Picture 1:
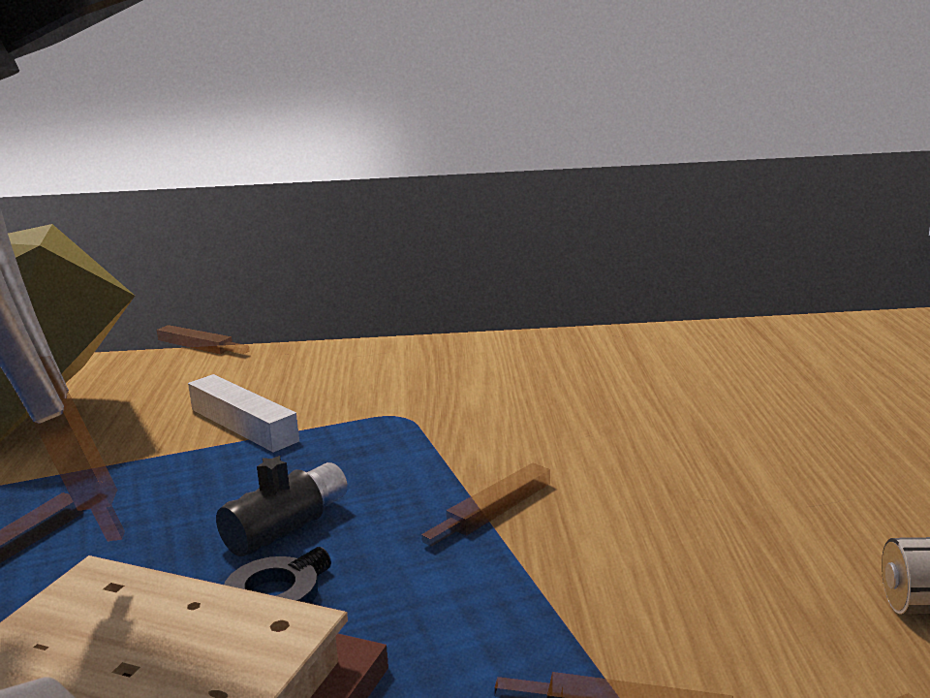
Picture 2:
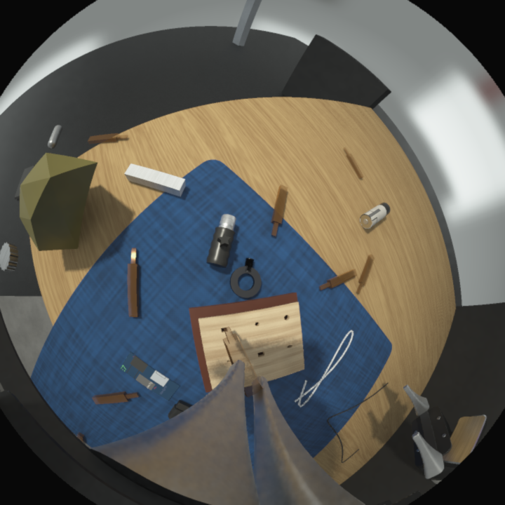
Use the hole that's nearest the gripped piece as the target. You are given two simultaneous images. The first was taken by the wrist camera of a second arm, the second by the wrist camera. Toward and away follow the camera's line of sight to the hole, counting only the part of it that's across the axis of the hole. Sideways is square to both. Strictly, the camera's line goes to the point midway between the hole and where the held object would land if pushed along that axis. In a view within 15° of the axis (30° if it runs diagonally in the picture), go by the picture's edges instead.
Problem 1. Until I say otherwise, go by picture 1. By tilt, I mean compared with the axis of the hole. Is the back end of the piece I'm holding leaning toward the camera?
Yes.

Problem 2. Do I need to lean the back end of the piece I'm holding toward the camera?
No.

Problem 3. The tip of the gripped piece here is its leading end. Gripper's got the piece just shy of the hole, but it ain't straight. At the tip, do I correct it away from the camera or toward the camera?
Toward

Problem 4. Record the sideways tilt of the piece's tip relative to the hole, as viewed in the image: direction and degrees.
Right, 11°

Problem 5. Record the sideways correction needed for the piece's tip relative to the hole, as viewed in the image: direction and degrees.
Left, 11°

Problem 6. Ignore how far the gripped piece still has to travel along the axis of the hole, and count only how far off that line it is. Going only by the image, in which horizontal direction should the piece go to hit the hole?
Leftward

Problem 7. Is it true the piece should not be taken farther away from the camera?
Yes

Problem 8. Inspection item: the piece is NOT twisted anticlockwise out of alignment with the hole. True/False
False

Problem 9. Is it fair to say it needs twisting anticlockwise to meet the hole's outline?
No
